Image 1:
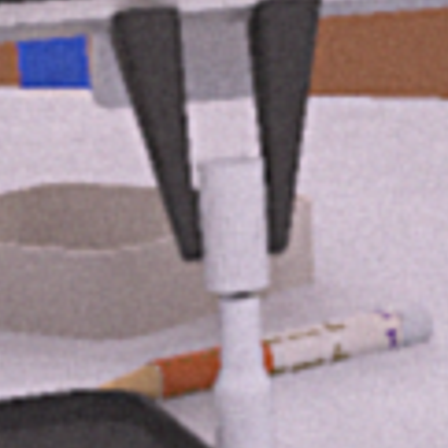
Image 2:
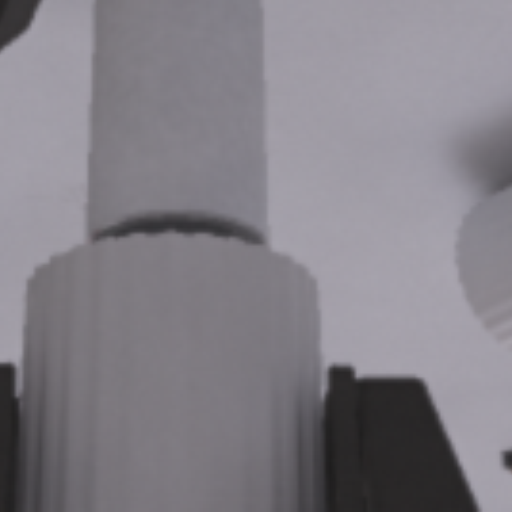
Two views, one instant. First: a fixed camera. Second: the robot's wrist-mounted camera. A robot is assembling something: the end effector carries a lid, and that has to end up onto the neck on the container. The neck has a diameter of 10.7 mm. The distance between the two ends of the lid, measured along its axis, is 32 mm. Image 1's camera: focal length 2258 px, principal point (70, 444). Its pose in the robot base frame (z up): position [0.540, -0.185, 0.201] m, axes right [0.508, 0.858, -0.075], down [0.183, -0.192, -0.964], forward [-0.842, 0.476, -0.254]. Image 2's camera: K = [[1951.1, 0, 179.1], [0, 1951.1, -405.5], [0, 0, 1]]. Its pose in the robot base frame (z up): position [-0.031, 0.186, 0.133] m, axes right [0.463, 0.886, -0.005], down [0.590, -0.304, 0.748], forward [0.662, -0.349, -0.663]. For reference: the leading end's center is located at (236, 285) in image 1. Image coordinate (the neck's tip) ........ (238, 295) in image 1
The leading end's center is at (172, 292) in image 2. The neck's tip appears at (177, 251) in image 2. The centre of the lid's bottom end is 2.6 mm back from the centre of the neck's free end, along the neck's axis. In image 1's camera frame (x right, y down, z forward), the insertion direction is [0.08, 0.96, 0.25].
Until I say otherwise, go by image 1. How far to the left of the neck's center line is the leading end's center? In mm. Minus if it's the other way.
0
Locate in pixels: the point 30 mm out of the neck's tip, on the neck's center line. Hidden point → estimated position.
(231, 178)
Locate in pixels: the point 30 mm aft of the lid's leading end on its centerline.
(229, 168)
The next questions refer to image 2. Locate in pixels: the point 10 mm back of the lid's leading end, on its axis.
(171, 476)
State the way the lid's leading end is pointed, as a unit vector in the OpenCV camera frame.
[0.00, -0.75, 0.66]
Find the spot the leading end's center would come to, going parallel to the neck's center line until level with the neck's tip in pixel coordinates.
(172, 248)
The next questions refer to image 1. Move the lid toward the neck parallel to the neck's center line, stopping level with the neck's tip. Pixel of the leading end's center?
(237, 295)
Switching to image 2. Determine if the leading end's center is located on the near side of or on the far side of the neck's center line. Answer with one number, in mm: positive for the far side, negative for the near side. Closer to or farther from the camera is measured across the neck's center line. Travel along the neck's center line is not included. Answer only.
0
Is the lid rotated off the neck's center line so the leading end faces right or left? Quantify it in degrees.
0 degrees
